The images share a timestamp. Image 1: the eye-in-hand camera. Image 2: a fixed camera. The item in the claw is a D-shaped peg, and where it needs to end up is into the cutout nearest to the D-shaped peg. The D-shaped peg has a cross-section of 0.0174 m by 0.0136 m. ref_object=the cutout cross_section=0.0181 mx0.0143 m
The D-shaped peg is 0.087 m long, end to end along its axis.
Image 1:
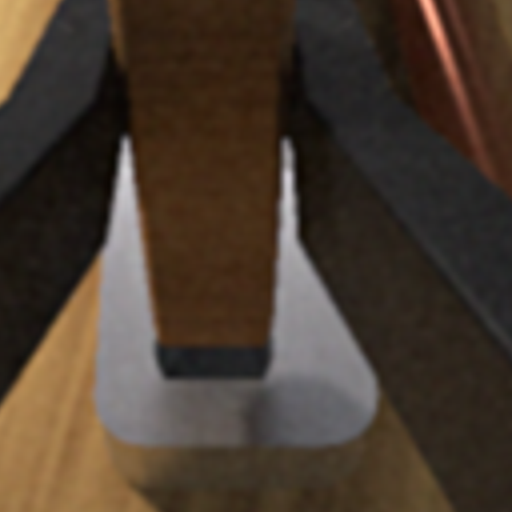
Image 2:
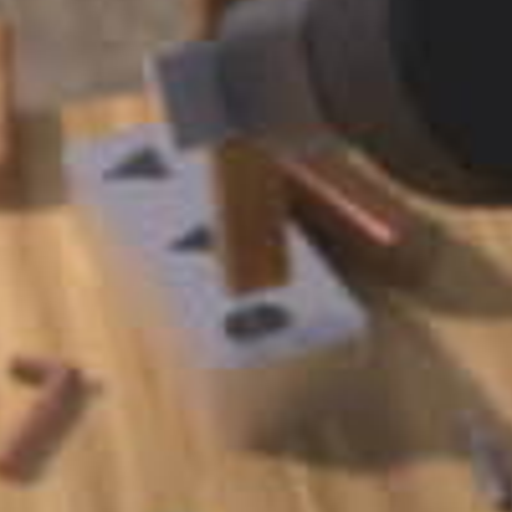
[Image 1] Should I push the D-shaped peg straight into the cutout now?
Yes. It's lined up and straight, so slide it straight in.
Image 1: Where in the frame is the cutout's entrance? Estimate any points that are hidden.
(214, 347)
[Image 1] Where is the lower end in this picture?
(213, 317)
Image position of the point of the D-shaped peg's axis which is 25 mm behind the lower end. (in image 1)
(210, 234)
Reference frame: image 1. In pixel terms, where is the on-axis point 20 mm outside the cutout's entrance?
(212, 290)
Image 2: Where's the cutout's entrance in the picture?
(259, 323)
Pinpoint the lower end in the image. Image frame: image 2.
(256, 284)
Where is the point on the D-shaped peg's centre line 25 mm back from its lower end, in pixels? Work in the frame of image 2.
(248, 195)
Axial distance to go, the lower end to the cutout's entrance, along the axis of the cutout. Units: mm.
11.5 mm
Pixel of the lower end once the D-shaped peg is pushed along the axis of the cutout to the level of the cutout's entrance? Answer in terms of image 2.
(259, 323)
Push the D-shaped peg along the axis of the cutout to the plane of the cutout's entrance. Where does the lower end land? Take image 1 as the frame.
(214, 348)
